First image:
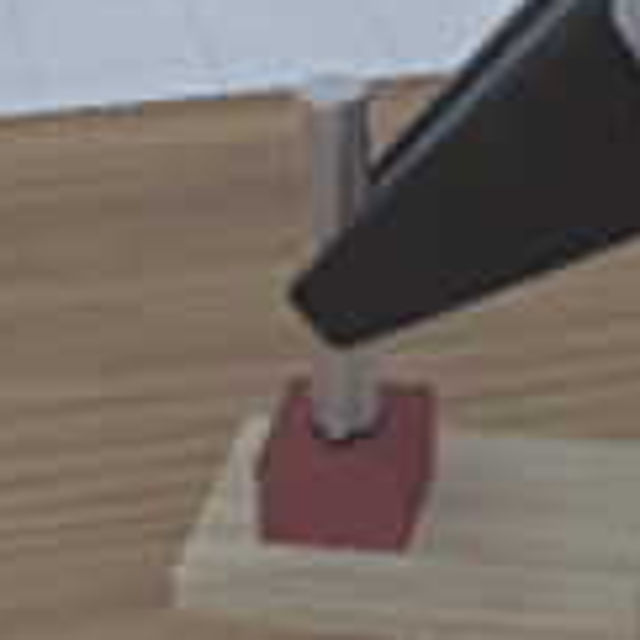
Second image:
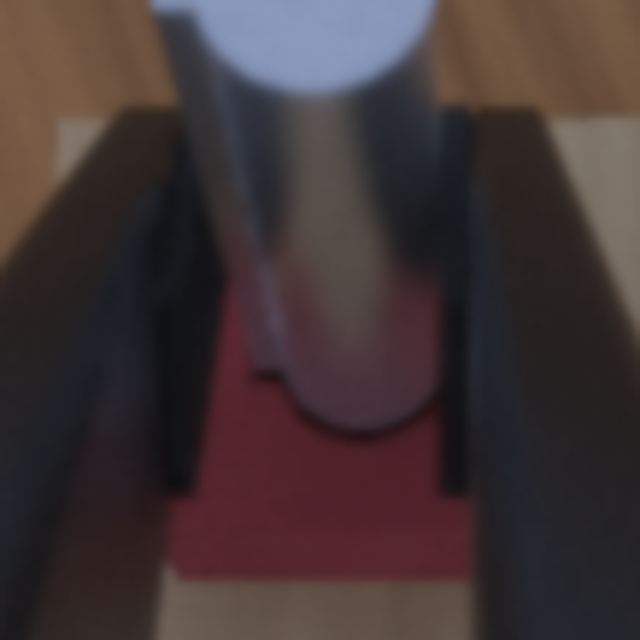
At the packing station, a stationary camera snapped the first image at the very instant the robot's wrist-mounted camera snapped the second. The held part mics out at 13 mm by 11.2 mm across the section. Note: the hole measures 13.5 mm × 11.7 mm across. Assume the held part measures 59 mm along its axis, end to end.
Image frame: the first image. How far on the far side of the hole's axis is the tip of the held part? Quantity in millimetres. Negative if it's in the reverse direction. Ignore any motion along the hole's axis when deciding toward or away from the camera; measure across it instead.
-0.1

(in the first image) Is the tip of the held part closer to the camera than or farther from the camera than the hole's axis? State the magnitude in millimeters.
0.1 mm closer

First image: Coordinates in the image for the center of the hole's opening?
(346, 421)

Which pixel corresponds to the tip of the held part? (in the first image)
(345, 415)

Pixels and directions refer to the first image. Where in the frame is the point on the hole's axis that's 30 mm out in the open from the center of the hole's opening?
(339, 261)

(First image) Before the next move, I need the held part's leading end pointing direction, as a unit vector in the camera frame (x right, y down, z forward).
[0.02, 0.89, 0.45]

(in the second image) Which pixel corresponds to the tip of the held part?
(363, 348)

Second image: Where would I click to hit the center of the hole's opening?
(365, 354)

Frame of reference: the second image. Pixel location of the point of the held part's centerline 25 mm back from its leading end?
(347, 227)

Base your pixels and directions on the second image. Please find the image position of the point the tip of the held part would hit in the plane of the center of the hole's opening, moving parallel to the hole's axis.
(363, 353)

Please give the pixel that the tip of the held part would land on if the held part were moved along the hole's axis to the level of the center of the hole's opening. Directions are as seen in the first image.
(345, 422)

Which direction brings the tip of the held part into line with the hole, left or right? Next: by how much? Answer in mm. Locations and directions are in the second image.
0.1 mm right

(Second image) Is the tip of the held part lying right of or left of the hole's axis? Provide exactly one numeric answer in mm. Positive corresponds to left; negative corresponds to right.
+0.1
